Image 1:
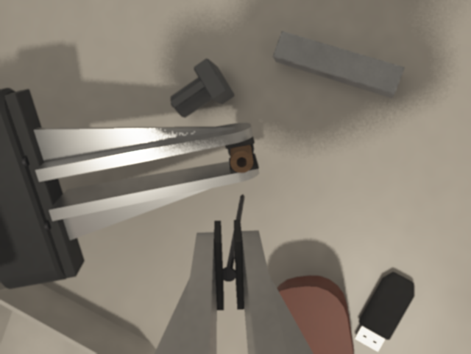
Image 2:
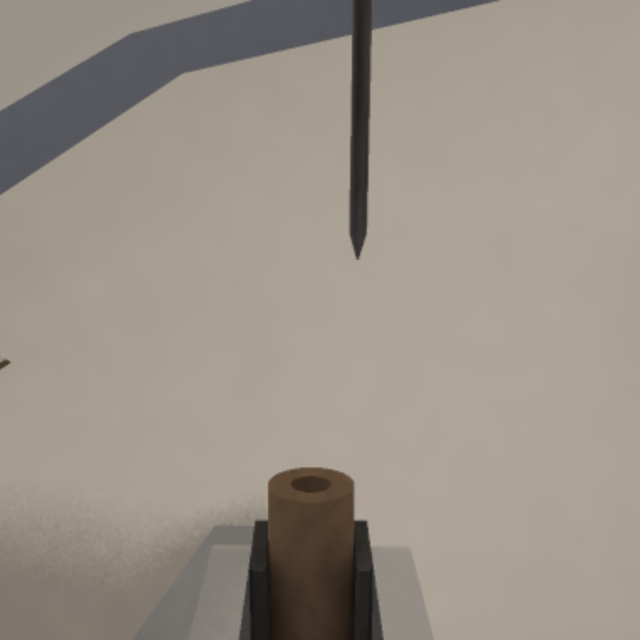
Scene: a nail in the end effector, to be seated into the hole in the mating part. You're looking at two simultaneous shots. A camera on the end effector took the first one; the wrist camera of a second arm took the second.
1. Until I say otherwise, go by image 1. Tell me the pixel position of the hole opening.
[241, 162]
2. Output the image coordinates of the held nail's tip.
[242, 194]
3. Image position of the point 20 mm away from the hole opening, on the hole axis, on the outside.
[242, 176]
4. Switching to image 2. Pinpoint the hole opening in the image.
[311, 484]
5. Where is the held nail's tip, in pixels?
[357, 259]
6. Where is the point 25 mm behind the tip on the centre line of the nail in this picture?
[362, 20]
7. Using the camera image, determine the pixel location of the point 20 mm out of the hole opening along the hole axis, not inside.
[311, 324]
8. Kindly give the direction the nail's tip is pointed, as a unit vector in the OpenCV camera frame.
[0.00, 0.90, 0.43]
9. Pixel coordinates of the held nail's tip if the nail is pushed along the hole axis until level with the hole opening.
[354, 487]
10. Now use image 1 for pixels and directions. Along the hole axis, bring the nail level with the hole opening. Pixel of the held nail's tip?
[241, 173]
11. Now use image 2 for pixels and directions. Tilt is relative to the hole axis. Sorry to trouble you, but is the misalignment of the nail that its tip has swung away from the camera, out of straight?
Yes
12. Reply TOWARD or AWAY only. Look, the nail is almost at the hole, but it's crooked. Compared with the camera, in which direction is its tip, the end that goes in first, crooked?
AWAY
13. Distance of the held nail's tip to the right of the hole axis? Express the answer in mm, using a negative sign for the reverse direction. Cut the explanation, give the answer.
5.2
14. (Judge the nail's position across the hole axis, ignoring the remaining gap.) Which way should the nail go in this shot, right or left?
It should go left.
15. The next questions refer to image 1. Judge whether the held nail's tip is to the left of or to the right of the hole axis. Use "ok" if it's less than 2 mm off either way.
ok
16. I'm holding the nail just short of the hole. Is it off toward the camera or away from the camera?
It's off away from the camera.
